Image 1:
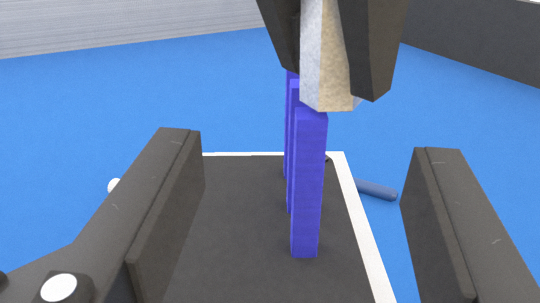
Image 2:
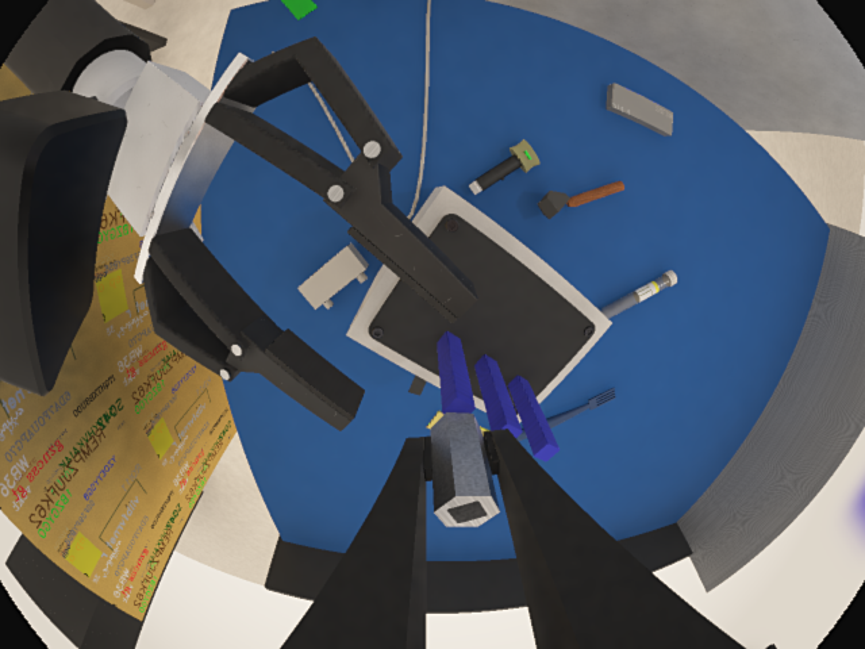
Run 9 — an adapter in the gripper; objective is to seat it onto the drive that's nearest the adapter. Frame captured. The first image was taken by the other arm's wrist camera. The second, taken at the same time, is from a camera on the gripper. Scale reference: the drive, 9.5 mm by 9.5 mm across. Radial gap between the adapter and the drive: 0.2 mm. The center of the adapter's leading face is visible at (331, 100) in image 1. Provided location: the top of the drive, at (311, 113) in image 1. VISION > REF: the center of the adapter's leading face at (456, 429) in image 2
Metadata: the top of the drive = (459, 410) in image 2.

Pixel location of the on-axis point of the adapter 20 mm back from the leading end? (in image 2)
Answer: (461, 468)

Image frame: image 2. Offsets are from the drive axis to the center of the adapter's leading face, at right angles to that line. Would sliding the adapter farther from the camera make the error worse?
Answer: Yes

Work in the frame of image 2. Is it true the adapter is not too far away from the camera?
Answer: No

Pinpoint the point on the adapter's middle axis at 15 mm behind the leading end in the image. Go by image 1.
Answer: (334, 53)

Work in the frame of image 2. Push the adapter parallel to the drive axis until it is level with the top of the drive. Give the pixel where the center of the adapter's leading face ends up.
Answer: (455, 424)

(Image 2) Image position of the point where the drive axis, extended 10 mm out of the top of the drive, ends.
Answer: (461, 428)

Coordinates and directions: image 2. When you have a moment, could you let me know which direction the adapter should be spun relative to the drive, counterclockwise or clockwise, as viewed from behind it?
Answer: Counterclockwise

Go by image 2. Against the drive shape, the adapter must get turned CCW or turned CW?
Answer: CCW

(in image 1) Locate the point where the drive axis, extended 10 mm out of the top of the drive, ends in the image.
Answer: (313, 82)

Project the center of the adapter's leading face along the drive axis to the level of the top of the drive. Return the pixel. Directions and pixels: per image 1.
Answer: (330, 108)

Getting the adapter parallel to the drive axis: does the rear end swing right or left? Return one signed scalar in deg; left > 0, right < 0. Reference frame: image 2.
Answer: 1

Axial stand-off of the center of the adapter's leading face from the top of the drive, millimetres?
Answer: 2.8 mm

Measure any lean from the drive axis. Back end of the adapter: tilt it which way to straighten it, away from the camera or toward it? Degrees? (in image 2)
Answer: Away from the camera, 2°

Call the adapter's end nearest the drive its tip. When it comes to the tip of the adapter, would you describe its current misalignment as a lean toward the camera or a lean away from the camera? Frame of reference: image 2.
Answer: Away
